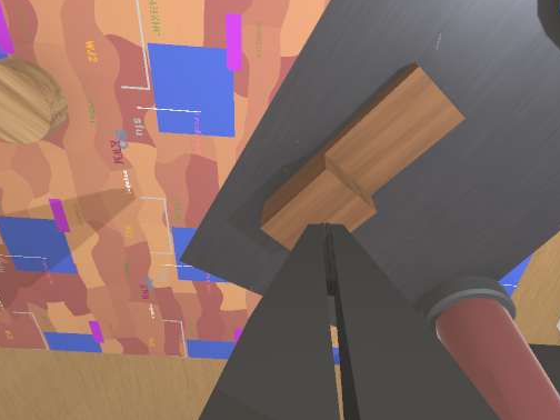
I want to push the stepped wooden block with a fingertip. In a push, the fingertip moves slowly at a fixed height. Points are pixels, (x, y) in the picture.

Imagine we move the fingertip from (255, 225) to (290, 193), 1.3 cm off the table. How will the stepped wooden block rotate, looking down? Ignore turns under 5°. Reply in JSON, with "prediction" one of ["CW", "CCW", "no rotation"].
{"prediction": "CW"}
